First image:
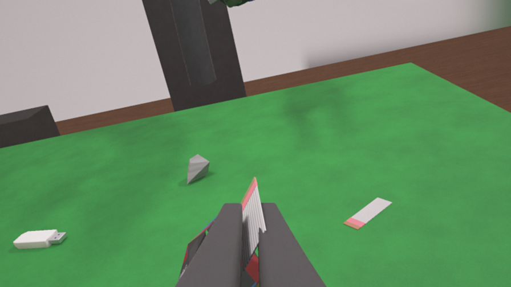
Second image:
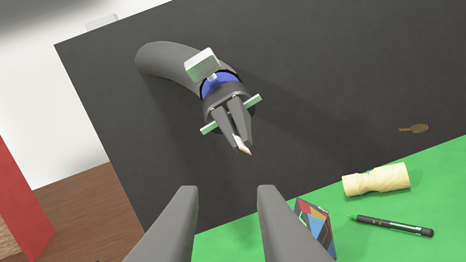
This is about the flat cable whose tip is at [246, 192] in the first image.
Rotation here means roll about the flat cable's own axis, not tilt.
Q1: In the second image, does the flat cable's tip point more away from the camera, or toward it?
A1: toward
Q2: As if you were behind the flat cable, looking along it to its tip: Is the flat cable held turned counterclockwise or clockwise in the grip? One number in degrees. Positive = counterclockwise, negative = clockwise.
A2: -26.7
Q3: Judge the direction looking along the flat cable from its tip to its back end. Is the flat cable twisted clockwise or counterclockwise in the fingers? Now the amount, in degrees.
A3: 26.7 degrees counterclockwise
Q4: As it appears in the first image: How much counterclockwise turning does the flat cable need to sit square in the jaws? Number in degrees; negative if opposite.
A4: 26.7
